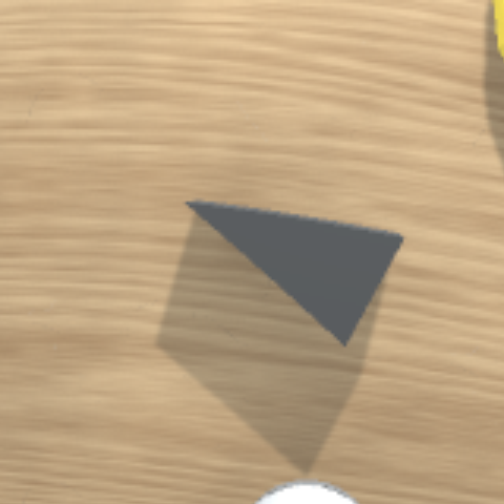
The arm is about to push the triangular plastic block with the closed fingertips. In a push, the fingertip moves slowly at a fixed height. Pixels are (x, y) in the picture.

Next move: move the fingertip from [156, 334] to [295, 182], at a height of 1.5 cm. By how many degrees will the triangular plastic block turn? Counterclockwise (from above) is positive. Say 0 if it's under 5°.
-54
